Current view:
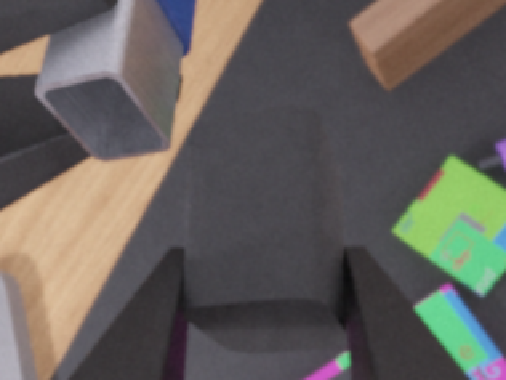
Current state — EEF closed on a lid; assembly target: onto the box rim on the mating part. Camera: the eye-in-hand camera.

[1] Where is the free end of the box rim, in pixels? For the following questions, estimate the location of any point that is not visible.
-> (106, 120)
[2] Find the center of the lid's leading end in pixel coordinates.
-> (269, 155)
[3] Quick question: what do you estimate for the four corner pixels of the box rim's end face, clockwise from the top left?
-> (28, 87), (115, 67), (175, 150), (98, 163)
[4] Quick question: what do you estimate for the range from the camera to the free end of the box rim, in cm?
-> 11.7 cm
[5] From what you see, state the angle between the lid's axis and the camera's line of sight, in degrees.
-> 59°
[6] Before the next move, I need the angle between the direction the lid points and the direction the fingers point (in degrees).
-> 27°
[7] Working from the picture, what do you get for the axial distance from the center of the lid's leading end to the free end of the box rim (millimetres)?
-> 2 mm
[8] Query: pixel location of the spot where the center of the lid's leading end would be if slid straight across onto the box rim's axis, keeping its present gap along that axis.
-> (104, 131)
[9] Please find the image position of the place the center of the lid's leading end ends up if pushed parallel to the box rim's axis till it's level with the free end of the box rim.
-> (269, 143)
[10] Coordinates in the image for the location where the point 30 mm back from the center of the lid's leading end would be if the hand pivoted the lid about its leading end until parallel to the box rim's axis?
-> (260, 322)
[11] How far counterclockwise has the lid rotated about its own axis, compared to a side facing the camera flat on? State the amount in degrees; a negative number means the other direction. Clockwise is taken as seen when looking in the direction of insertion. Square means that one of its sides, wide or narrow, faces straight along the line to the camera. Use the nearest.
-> 16
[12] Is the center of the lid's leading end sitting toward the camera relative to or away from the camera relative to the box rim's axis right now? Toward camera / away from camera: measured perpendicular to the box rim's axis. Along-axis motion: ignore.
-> Away
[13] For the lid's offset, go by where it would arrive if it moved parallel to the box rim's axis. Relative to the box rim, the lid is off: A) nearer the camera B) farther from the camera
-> B
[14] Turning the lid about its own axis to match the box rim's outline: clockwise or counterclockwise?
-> Counterclockwise
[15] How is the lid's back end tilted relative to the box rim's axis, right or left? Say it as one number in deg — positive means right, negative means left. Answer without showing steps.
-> 3
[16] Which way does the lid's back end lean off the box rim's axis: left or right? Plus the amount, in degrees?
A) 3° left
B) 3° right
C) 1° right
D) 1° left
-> B
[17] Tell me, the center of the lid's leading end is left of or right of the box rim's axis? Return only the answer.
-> Right
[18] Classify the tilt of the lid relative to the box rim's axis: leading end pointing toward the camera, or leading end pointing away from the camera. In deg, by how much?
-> Toward, 4°
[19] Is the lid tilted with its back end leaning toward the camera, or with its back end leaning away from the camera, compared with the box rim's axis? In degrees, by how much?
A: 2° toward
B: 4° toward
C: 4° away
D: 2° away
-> C
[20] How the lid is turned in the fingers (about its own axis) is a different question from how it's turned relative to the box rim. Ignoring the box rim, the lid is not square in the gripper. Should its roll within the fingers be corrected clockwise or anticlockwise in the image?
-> Clockwise
